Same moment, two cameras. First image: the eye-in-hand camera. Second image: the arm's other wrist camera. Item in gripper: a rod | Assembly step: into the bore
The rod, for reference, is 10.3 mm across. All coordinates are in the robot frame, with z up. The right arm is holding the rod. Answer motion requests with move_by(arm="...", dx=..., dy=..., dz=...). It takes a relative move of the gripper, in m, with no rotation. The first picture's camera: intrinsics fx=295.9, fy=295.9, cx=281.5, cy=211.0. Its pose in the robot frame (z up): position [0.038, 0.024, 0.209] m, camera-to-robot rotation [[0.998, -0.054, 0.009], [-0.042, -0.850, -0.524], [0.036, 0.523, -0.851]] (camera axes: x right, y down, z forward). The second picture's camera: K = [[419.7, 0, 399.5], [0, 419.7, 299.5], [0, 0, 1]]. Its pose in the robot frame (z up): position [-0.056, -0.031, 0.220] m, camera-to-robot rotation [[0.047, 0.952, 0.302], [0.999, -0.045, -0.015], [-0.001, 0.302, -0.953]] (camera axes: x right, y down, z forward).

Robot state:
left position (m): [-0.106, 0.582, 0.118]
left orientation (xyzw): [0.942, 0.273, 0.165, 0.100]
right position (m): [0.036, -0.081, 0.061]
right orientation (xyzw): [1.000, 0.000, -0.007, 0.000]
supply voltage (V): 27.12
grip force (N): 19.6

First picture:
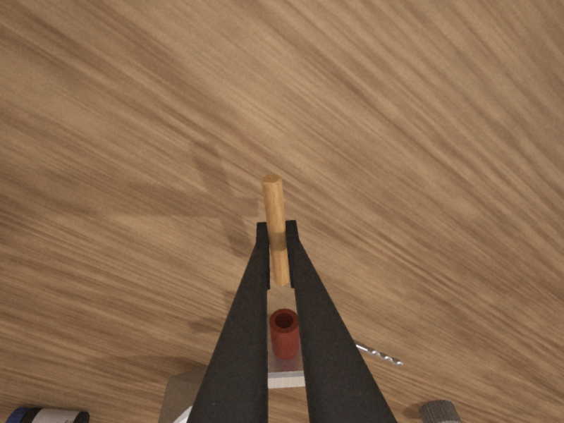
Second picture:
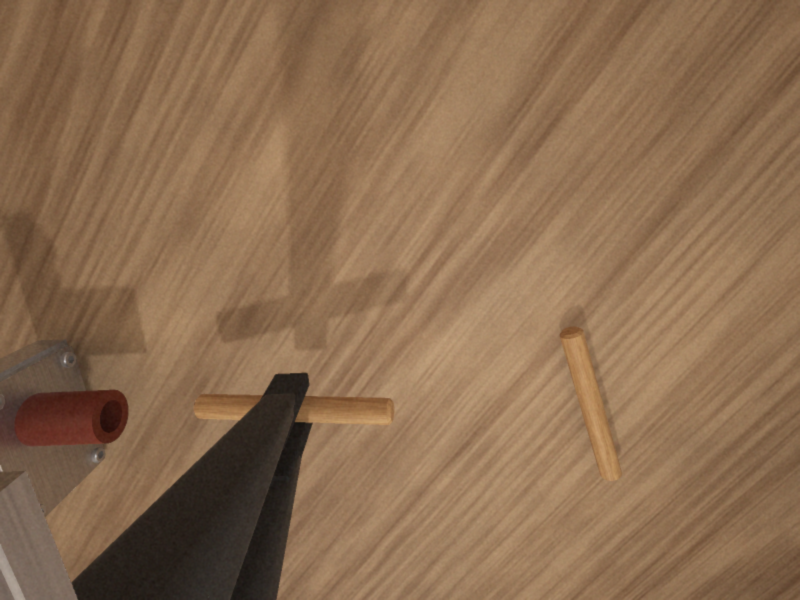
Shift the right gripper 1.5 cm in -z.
move_by(arm="right", dx=0.000, dy=0.000, dz=-0.015)
